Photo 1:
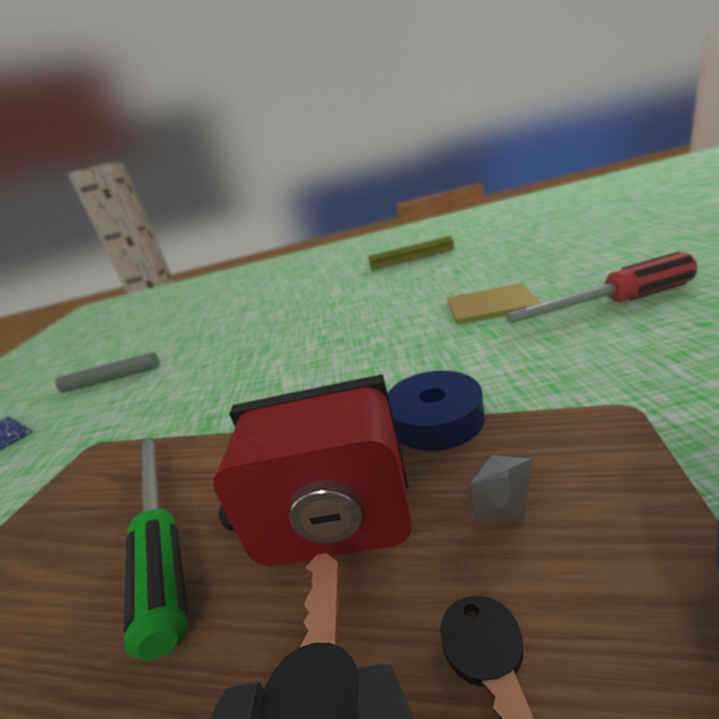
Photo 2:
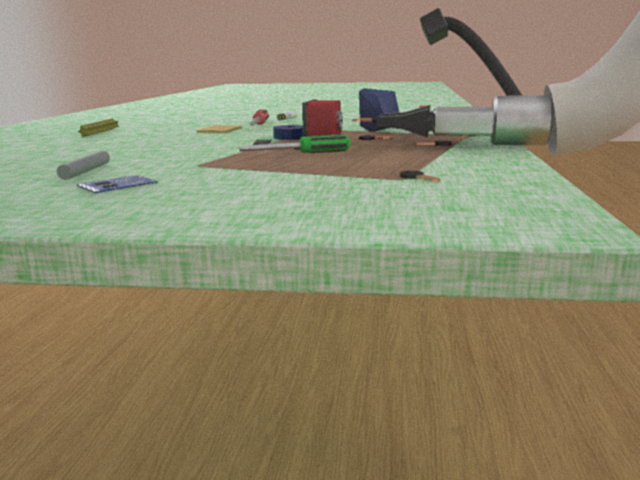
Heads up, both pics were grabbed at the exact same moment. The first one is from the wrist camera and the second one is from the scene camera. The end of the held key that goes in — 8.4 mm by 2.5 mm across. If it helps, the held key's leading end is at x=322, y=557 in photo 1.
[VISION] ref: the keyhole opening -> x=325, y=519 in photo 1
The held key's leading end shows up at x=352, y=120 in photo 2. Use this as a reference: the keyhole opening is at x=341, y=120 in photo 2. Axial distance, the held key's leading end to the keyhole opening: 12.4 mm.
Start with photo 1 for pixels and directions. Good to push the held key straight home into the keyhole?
Yes. It's lined up and straight, so push it straight in.
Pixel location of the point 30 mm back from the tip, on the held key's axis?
x=313, y=694
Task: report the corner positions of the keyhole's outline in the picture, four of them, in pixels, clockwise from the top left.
x=309, y=518, x=339, y=513, x=341, y=519, x=311, y=524
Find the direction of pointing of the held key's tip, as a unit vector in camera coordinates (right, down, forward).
[-0.02, -0.45, 0.89]
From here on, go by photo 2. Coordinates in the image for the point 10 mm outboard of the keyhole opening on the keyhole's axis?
x=350, y=120
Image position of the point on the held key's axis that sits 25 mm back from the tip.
x=374, y=120
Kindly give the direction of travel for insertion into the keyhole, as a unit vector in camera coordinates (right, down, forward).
[-0.98, -0.04, 0.19]
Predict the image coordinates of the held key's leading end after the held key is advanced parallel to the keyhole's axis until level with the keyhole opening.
x=341, y=120
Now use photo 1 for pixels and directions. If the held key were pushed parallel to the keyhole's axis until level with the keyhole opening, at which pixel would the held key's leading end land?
x=325, y=518
